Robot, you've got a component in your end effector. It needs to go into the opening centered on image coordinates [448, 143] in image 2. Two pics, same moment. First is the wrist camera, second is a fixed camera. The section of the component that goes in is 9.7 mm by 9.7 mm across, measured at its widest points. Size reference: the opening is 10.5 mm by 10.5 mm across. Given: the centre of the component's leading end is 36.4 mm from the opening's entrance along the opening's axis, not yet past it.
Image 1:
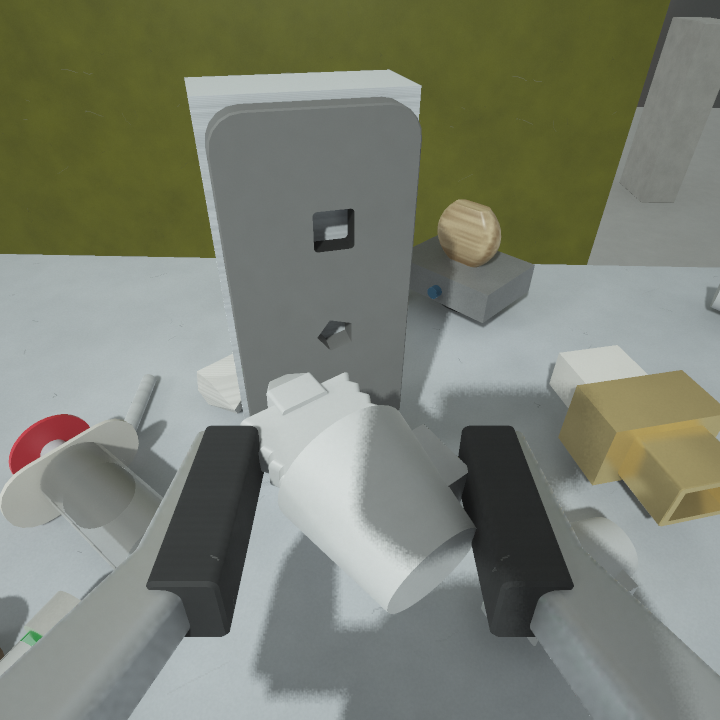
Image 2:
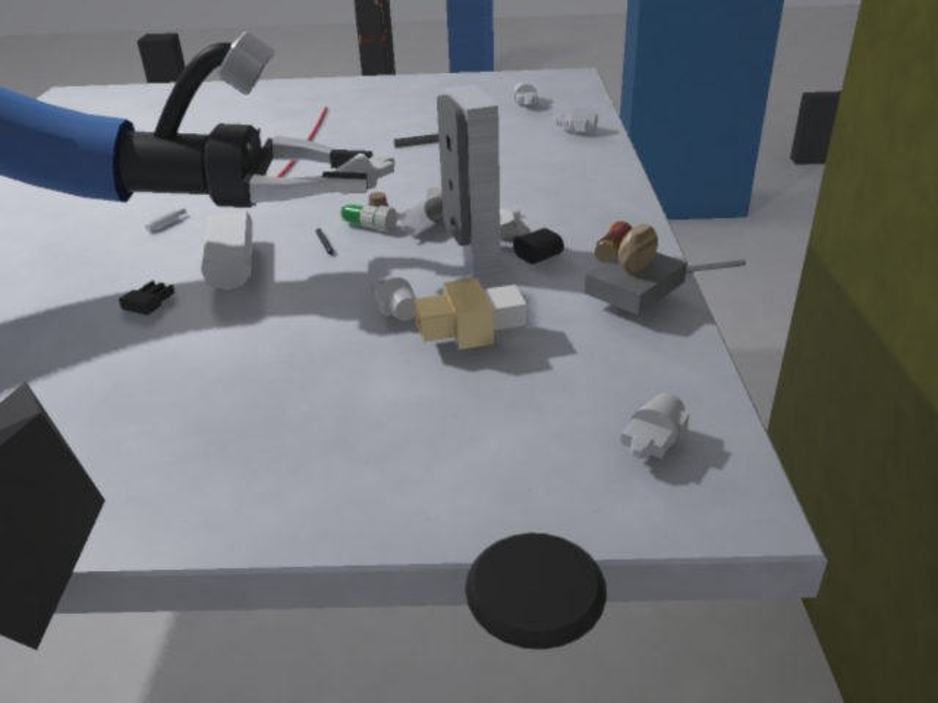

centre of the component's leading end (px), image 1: (278, 385)
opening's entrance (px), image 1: (334, 230)
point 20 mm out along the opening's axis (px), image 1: (357, 268)
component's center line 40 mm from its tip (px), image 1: (407, 539)
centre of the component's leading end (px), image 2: (393, 160)
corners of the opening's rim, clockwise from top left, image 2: (446, 133), (450, 138), (451, 152), (446, 147)
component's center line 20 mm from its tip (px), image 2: (370, 170)
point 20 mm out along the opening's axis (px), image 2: (421, 147)
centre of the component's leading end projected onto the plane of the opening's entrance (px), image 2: (441, 153)
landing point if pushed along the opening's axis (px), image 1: (254, 294)
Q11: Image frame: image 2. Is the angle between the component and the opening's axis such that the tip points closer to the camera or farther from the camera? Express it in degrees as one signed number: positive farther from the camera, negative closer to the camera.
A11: 17
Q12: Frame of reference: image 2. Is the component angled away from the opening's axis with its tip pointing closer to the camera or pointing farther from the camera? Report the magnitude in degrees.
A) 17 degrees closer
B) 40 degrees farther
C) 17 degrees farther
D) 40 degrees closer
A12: C
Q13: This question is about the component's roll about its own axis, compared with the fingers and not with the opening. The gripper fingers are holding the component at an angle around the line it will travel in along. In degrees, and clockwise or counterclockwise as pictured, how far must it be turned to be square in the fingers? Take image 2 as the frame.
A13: 4 degrees, counterclockwise
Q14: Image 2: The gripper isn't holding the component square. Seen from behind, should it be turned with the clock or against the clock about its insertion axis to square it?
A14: It should be turned against the clock.
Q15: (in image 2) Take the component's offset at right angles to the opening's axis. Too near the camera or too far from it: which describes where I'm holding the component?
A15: Too far from it.
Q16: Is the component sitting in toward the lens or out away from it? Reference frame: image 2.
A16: out
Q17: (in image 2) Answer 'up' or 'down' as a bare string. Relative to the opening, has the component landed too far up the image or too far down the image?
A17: down
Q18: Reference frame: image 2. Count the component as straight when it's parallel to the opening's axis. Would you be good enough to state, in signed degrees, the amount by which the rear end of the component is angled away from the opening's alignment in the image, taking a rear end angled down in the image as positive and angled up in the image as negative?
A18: +12°
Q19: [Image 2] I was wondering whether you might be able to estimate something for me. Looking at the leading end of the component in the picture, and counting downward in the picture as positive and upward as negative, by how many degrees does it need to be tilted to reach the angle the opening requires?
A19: +12°
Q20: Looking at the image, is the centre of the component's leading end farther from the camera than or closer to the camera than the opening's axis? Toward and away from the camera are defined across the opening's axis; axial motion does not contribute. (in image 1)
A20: farther
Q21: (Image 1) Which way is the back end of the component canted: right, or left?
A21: It's canted right.
